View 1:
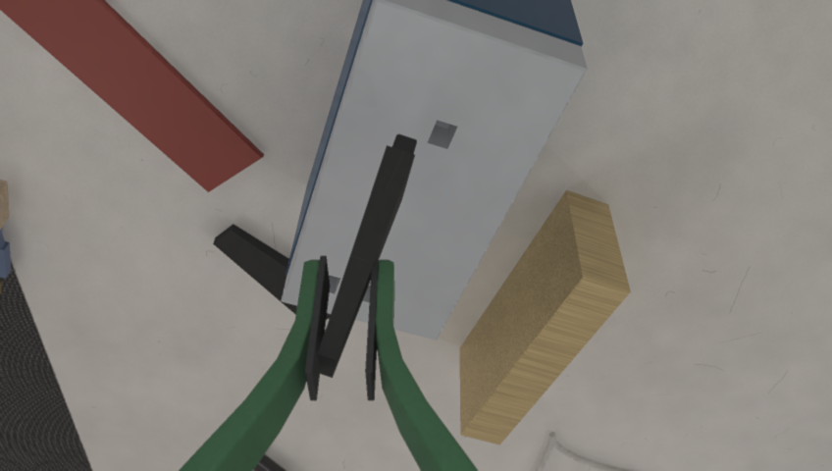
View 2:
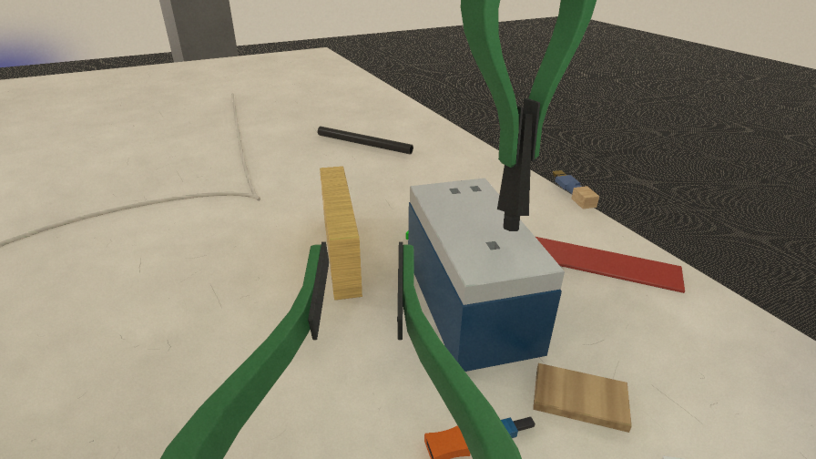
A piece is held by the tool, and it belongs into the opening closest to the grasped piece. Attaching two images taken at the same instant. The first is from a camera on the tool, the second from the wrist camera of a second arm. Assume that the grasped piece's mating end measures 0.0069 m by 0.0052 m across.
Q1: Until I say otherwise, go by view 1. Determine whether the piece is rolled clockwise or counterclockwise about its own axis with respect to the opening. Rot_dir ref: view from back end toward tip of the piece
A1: Counterclockwise
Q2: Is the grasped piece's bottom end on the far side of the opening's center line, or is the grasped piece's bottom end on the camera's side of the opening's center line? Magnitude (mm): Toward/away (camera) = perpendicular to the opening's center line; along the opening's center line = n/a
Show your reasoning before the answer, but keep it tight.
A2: View 1: tip at (405, 144), opening at (442, 134)
View 2: tip at (510, 230), opening at (493, 245)
Let g be the gap along the axis, d the offset away from view 1's camera, and s the offset to the right in view 1
s ≈ -8.9 mm
In view 1 it looks 2.3 mm out along the axis: 0.56 g + 0.83 d + 0.04 s = 2.3
In view 2 it looks 9.1 mm out along the axis: 0.83 g + 0.4 d - 0.38 s = 9.1
Solving: g = 7.9 mm, d = -2.1 mm
Answer: Camera's side, 2.1 mm
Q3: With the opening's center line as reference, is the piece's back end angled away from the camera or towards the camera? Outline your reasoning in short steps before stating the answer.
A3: If it were straight, the piece would be seen about 35° from end-on
It's seen about 53° from end-on
Its back end leans 53 - 35 = 18° away from the camera, so its tip points towards the camera
Answer: Away
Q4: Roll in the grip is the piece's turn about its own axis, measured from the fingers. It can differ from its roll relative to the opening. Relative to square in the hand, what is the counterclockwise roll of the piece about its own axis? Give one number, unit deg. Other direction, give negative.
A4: -10
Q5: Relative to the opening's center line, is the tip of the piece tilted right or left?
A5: Right
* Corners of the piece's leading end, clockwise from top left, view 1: (398, 133), (416, 139), (412, 154), (395, 148)
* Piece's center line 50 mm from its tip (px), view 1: (339, 326)
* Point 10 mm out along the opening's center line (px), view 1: (442, 158)
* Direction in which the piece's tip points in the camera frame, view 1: [0.27, -0.82, 0.50]
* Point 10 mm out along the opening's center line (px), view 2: (495, 229)
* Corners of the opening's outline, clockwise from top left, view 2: (485, 242), (495, 241), (500, 248), (490, 250)
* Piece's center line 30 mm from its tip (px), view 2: (516, 172)
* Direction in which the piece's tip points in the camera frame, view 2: [-0.06, 0.98, 0.20]
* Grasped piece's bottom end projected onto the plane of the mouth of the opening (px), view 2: (508, 242)
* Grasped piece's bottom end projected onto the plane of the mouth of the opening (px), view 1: (407, 125)
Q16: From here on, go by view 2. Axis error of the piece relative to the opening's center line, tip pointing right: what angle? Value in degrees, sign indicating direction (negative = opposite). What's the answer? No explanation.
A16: 2
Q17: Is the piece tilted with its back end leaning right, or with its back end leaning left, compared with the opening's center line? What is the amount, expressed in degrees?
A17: Left, 2°
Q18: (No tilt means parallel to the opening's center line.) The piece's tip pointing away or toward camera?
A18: toward
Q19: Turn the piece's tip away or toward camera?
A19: away
